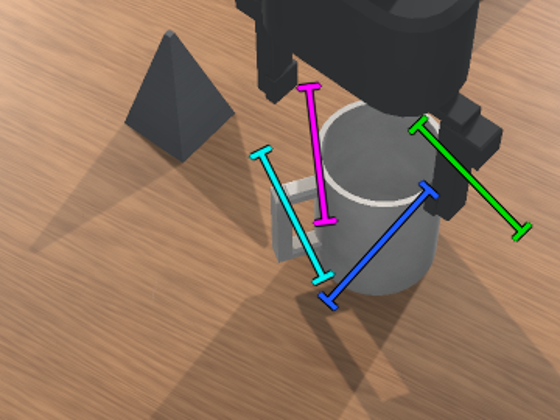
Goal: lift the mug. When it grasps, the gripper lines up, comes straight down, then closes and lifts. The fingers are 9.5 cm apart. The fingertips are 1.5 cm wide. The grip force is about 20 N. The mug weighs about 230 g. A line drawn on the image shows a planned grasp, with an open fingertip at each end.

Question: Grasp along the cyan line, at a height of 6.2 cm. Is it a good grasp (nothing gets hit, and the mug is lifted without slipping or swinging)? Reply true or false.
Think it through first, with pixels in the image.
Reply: Open fingertips: [260, 152] and [323, 278]
Way in: clear.
The fingers overlap it by 2.4 cm from their tips.
Width at the pads: 1.2 cm
Once gripped, the pads press on it head-on.
Weight: about 230 g
Center of mass: [368, 207], 5.1 cm horizontally from the middle of where it's gripped
The pads can hold that.
Answer: true
